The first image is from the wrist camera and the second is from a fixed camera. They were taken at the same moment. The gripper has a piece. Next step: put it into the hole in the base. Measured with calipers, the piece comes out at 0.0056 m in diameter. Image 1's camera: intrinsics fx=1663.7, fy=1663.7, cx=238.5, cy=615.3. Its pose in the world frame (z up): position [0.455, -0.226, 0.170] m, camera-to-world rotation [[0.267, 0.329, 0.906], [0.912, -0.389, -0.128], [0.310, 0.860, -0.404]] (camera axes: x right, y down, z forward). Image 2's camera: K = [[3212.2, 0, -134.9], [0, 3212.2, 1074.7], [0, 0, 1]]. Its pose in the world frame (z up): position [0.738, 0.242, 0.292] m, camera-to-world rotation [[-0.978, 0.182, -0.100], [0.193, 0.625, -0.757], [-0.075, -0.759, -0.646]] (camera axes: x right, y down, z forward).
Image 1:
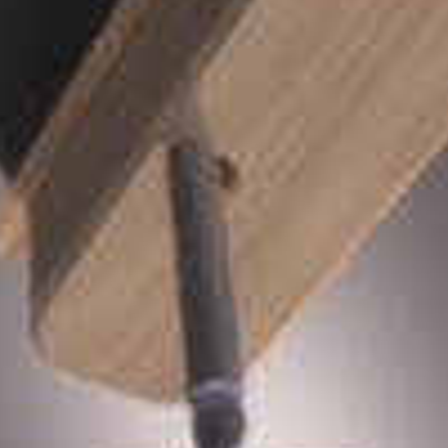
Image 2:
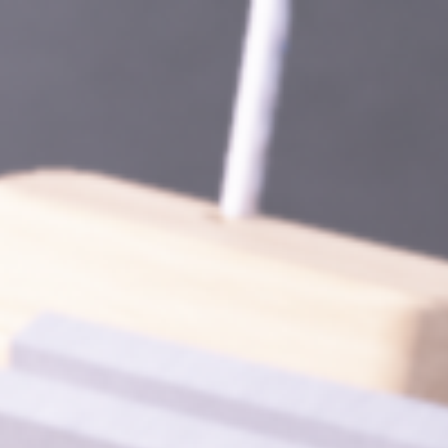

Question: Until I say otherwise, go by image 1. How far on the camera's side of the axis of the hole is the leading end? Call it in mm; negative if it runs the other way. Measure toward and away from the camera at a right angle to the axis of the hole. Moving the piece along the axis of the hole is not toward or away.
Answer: 3.3
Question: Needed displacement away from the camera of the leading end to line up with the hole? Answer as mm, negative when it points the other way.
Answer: 3.3
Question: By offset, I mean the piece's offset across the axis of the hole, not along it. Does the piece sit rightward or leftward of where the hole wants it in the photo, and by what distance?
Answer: Leftward, 1.9 mm
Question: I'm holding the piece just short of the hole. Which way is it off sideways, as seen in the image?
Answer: Left.
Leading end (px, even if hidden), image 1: [191, 155]
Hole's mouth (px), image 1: [209, 177]
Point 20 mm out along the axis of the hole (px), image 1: [219, 309]
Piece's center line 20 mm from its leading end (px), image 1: [205, 288]
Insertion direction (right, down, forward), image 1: [-0.06, -0.82, 0.56]
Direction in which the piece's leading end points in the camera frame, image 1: [-0.09, -0.82, 0.56]
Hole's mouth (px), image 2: [219, 217]
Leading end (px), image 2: [239, 216]
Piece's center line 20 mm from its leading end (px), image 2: [259, 92]
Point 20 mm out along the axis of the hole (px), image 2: [238, 92]
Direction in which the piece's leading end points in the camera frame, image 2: [-0.10, 0.88, 0.47]
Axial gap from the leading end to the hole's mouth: 0.2 mm
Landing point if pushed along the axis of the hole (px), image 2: [239, 217]
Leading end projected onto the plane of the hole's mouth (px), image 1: [190, 154]
